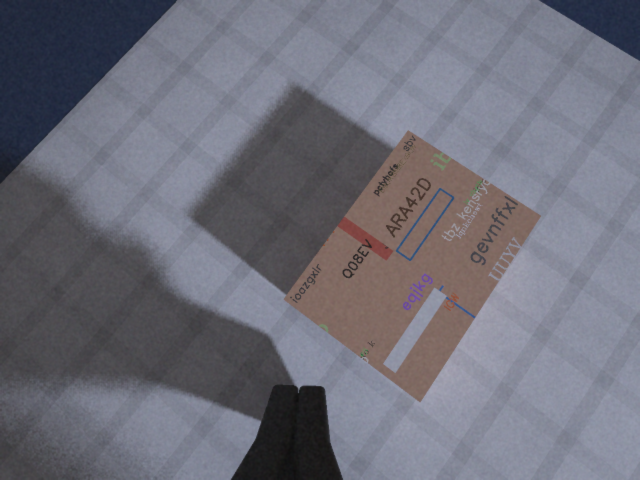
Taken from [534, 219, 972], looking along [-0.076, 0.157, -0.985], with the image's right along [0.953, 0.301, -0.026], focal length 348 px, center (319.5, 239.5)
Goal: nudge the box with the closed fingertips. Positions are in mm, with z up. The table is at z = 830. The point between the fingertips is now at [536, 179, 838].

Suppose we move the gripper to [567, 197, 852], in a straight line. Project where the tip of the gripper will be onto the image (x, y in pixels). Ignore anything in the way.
[406, 398]

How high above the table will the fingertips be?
22 mm

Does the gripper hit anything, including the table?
Yes.

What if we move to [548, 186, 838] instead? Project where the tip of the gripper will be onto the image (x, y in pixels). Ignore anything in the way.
[337, 400]
